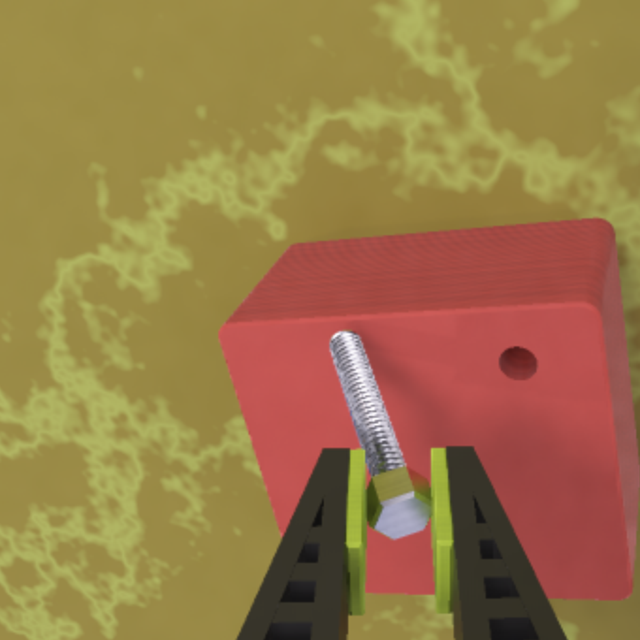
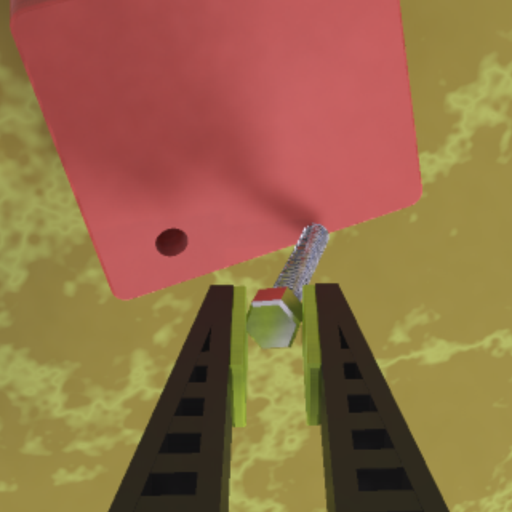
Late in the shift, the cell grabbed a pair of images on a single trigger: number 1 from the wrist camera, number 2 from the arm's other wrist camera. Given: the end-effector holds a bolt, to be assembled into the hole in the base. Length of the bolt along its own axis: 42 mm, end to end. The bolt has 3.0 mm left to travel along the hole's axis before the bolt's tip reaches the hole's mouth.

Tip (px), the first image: [344, 341]
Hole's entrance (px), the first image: [518, 363]
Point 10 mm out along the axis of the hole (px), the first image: [509, 393]
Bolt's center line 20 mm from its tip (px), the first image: [369, 416]
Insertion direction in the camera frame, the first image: [0.24, -0.47, 0.85]
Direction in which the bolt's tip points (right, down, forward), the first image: [-0.27, -0.61, 0.75]
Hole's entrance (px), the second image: [171, 242]
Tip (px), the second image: [316, 234]
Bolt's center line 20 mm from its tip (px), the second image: [297, 272]
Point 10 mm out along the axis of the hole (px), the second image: [179, 268]
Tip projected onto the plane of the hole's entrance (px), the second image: [312, 227]
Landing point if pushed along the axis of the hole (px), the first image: [349, 333]
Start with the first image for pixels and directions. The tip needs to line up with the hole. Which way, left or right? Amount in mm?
30.5 mm right
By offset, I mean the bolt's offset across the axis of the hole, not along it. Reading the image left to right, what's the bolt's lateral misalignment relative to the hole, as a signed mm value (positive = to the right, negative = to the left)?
-30.5 mm
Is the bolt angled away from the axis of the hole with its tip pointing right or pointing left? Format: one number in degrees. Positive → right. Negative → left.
-30.7
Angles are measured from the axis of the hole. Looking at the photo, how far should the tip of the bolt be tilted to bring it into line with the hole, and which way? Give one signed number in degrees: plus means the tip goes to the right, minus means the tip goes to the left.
30.7°
